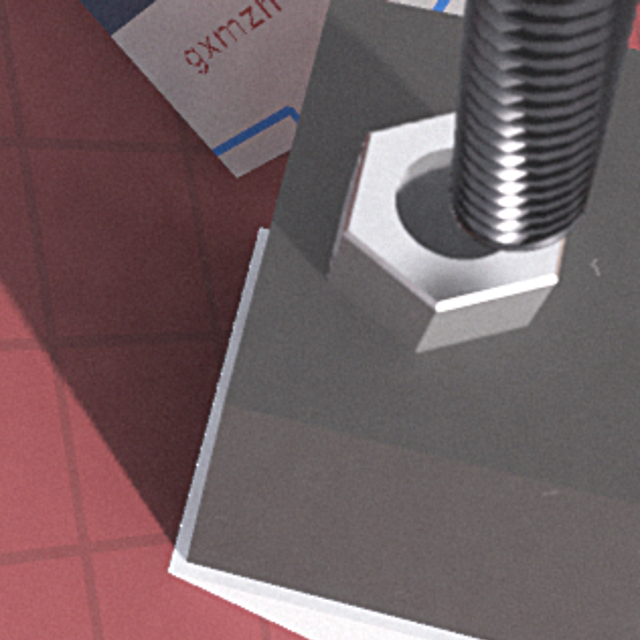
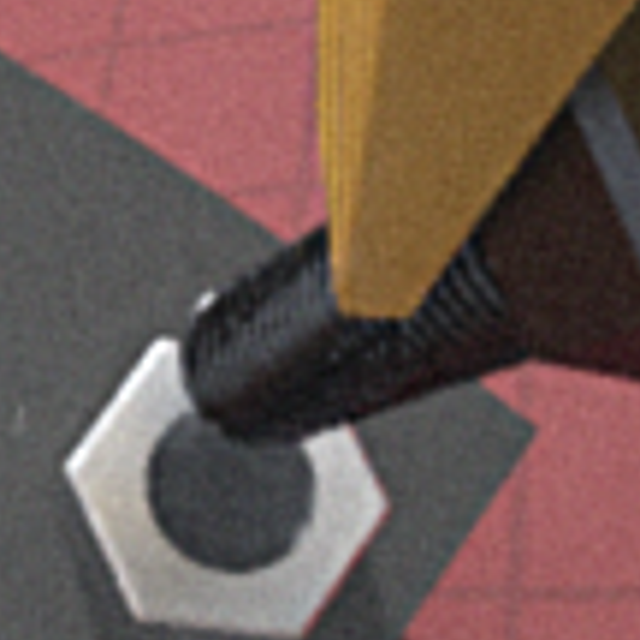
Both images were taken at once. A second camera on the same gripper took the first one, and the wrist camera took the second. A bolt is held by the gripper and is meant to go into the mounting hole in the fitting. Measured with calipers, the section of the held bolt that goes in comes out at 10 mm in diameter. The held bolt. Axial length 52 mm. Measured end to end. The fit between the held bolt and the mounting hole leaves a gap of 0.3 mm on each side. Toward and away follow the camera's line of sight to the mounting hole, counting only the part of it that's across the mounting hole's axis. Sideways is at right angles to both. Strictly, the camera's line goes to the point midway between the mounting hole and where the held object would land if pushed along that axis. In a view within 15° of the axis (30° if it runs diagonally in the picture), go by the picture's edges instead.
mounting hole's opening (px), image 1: (460, 203)
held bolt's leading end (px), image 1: (517, 198)
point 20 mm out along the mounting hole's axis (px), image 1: (535, 47)
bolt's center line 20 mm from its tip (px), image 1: (547, 19)
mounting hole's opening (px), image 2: (231, 487)
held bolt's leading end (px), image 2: (258, 365)
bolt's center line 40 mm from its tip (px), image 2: (620, 194)
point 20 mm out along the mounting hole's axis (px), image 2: (300, 399)
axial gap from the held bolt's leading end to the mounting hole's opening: 0.0085 m
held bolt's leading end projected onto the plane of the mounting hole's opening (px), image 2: (232, 405)
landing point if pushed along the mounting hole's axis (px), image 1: (486, 255)
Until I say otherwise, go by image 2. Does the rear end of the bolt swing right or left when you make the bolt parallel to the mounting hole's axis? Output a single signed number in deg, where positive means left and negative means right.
10
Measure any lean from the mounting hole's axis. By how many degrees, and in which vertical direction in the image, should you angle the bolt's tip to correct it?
6° down
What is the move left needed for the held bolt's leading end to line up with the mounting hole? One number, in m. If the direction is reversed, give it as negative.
0.0002
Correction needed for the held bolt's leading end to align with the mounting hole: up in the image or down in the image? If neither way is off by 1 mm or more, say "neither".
down
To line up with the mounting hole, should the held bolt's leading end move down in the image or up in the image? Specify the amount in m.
down, 0.0051 m
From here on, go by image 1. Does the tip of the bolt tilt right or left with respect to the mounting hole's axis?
right
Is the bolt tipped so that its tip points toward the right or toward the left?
Its tip points toward the right.
